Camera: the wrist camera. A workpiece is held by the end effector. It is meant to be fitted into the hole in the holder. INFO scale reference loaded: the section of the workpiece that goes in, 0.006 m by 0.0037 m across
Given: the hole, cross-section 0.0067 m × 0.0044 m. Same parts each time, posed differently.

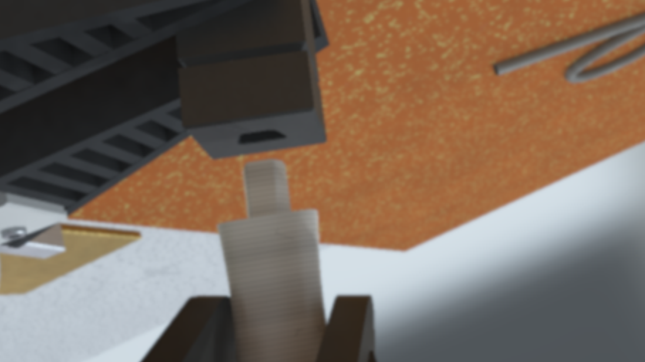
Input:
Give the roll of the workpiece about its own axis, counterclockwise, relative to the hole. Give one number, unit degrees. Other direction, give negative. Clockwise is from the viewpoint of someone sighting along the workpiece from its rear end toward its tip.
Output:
1
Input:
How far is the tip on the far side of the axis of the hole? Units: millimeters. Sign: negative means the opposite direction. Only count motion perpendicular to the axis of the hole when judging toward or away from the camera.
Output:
-1.4
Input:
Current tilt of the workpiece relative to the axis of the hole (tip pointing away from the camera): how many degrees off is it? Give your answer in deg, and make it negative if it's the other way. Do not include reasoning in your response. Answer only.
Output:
-7
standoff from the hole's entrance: 4.2 mm

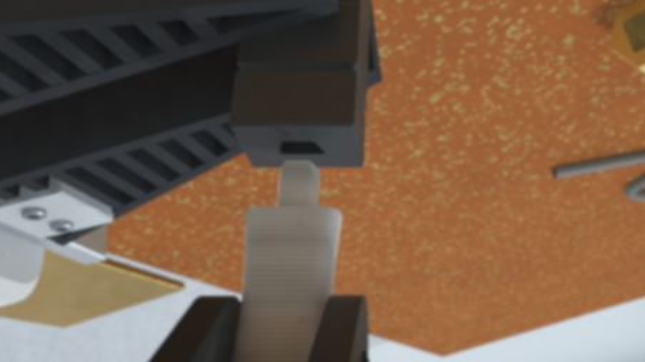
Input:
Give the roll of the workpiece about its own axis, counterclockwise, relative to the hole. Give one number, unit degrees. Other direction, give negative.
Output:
0
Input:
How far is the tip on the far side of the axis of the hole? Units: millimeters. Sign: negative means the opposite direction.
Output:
0.0
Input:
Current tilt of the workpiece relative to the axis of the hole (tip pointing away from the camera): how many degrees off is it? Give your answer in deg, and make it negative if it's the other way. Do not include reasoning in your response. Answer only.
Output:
0
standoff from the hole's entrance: 2.7 mm

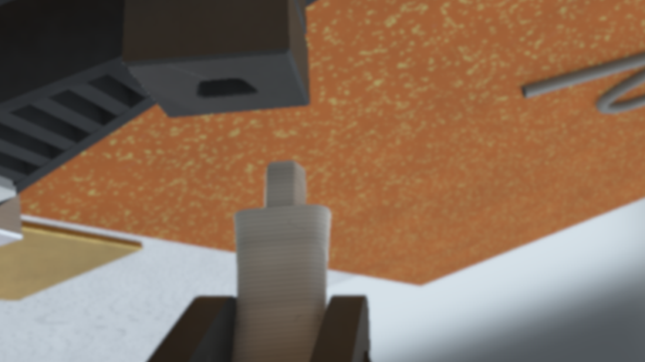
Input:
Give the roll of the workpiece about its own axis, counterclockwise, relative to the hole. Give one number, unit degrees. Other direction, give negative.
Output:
0
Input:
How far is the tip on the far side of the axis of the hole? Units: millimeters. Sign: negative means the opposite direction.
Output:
26.3
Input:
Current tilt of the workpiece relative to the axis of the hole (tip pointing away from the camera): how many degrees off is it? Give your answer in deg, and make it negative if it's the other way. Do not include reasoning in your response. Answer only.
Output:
5
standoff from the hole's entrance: 0.3 mm

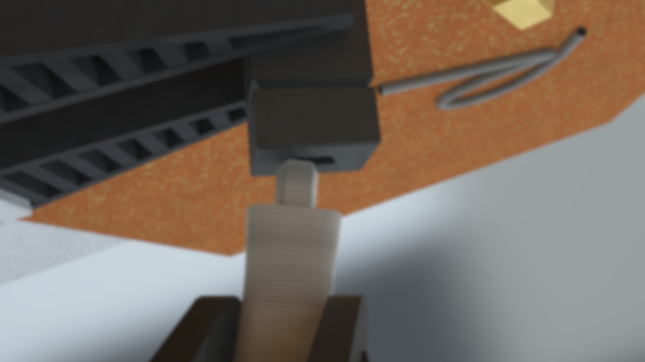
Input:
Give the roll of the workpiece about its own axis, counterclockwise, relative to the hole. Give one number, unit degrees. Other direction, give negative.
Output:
0
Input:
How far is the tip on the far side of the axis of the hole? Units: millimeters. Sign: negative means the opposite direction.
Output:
-1.0
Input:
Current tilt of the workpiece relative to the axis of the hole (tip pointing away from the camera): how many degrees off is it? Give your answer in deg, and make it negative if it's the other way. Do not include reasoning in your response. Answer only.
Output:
9
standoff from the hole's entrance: 0.6 mm

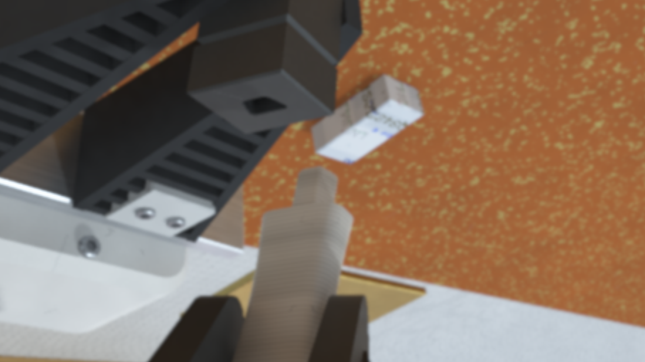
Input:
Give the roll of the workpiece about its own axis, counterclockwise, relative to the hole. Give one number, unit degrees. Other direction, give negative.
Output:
0
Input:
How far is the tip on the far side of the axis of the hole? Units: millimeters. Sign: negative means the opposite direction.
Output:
-2.2
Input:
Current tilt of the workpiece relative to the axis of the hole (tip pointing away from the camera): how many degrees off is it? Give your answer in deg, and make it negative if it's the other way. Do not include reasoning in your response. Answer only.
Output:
8
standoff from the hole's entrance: 11.7 mm

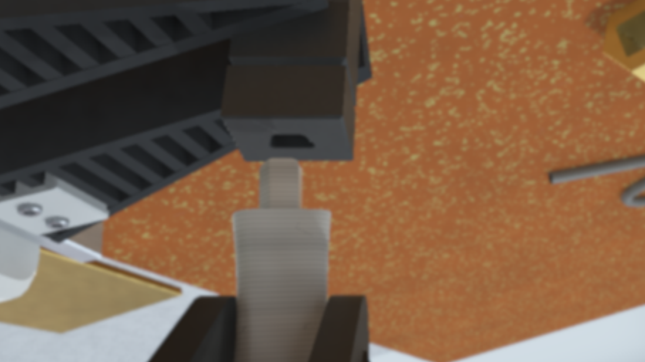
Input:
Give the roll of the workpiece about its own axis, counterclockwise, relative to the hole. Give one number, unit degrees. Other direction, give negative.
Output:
-18
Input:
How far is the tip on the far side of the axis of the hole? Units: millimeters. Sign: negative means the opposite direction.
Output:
-4.2
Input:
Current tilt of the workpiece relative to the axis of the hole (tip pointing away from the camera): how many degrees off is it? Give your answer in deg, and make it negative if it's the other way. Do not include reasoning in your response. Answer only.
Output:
-7
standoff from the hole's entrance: 5.4 mm

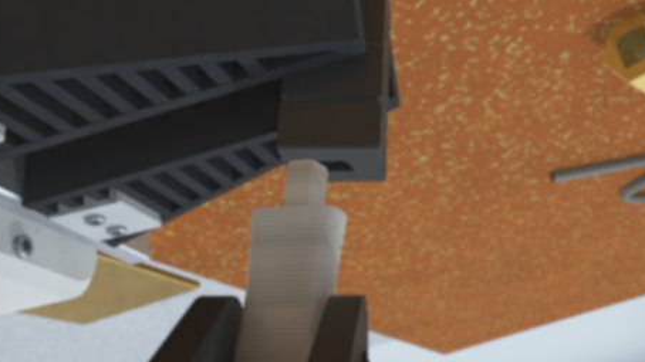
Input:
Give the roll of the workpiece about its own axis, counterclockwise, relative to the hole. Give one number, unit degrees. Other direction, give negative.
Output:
14
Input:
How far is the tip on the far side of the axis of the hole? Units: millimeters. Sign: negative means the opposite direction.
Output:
-20.8
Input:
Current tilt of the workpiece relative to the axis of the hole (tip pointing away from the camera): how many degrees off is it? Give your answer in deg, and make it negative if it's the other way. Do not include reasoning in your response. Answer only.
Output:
-1
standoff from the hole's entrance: 9.0 mm

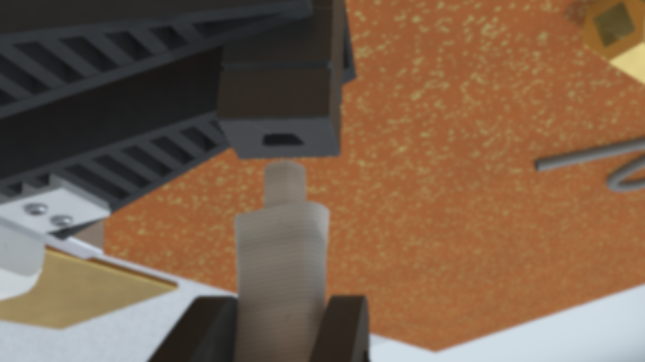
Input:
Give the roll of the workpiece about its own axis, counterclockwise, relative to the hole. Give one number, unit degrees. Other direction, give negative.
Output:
18
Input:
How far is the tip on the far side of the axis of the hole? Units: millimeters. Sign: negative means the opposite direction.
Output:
-10.0
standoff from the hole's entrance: 8.8 mm
